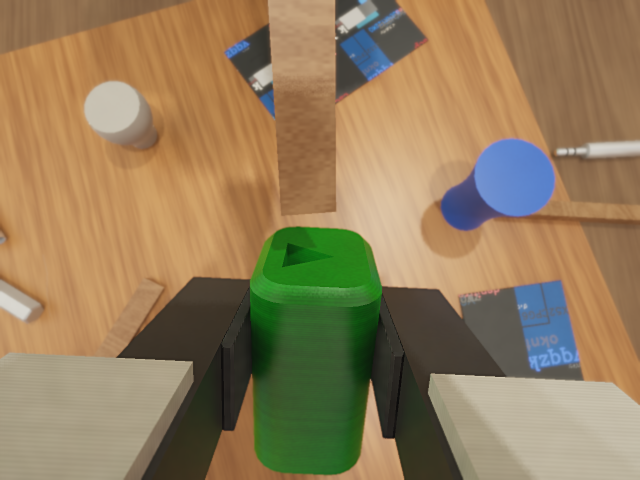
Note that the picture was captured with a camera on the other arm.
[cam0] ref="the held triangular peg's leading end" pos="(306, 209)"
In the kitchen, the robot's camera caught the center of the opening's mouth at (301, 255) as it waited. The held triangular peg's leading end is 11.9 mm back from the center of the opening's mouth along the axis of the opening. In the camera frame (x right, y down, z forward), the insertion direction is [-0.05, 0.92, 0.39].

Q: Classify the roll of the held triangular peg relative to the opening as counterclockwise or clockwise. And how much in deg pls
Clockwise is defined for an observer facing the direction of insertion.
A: clockwise, 19 deg
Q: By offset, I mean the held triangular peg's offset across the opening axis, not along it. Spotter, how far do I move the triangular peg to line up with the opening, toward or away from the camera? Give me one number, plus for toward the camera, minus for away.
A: -6.5 mm
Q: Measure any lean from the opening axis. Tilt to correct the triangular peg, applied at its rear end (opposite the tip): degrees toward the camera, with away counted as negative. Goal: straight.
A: 2°
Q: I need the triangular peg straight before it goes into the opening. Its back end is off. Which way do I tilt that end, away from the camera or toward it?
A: Toward the camera.
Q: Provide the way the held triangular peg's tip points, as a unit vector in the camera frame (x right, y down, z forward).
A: [0.02, 0.93, 0.37]
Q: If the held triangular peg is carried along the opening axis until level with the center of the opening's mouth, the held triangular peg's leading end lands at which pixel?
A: (304, 270)
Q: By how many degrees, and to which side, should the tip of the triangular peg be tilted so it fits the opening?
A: 4° to the left
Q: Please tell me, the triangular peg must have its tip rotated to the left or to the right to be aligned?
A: To the left.
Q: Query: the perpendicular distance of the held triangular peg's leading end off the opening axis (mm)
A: 6.5 mm
